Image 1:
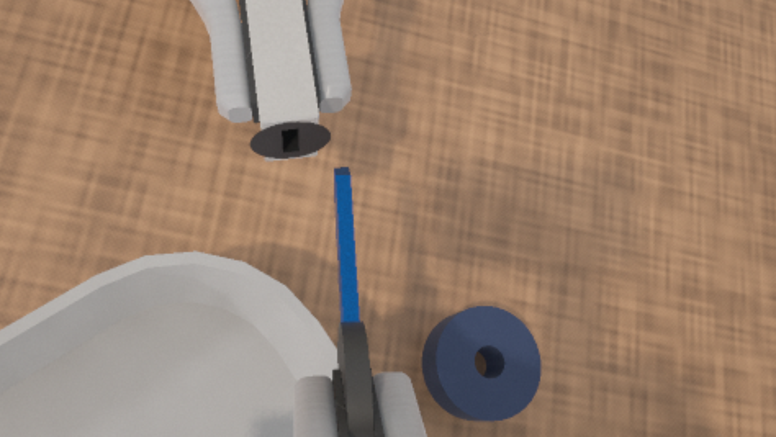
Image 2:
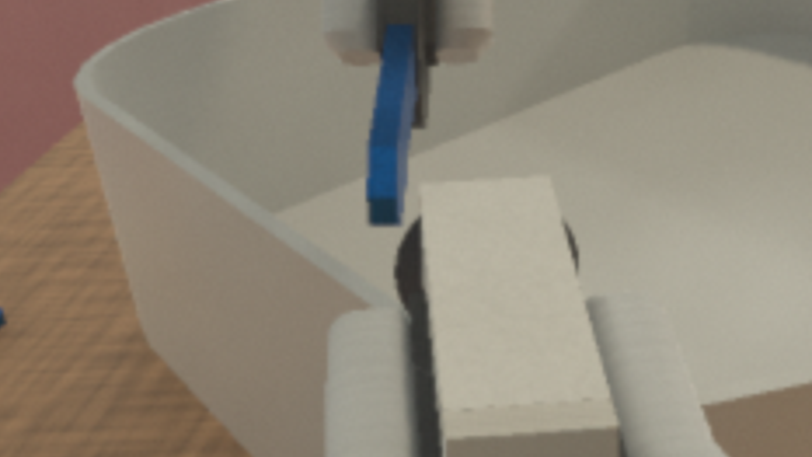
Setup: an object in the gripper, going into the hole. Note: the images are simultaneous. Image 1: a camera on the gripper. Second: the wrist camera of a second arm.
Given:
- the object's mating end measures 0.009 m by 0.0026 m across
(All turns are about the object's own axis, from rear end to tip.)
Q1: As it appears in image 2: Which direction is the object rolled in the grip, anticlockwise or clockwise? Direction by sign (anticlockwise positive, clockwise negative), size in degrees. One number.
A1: 0.0
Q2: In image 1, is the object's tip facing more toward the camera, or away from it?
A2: Away
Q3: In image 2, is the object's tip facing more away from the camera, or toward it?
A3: Toward
